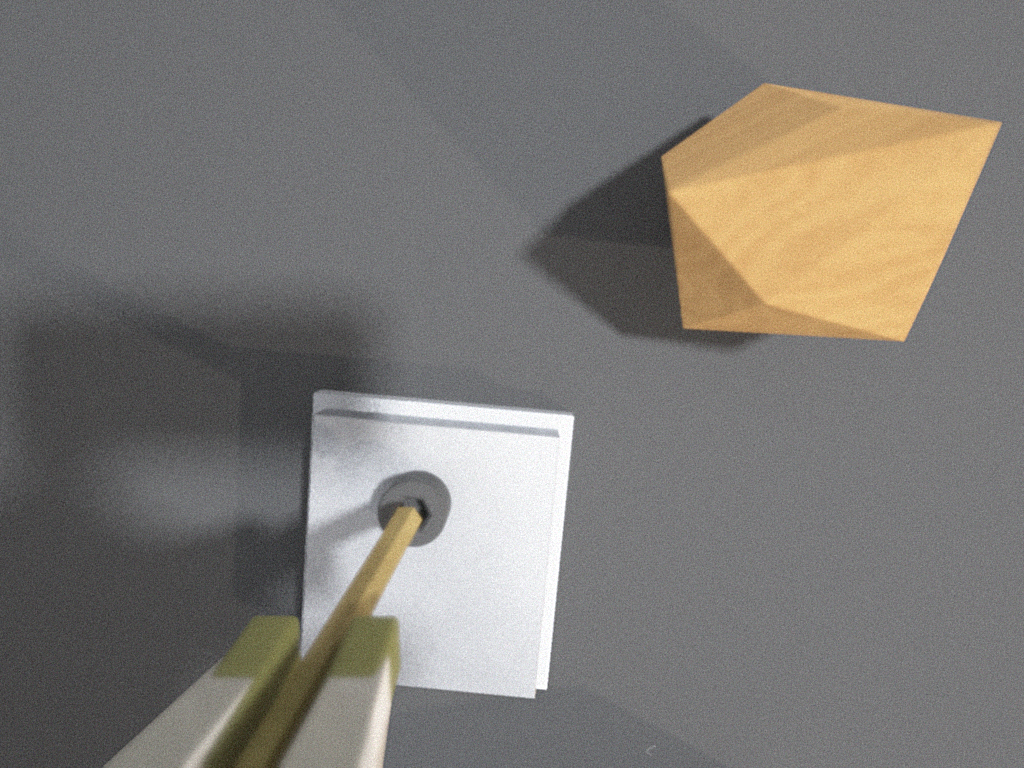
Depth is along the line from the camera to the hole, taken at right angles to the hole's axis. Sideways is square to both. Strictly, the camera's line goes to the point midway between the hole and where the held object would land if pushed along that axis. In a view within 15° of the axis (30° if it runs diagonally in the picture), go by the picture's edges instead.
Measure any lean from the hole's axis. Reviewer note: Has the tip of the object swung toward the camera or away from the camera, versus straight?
The tip has swung 8° toward the camera.

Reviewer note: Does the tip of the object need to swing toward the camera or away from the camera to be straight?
The tip needs to swing 8° away from the camera.

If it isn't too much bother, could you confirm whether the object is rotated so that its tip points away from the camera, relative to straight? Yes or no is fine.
No

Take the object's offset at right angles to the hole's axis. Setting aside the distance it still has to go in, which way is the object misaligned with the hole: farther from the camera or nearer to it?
Nearer

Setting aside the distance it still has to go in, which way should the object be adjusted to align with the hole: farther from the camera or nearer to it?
Farther

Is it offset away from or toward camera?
Toward

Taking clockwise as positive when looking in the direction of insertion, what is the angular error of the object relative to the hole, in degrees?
-5°
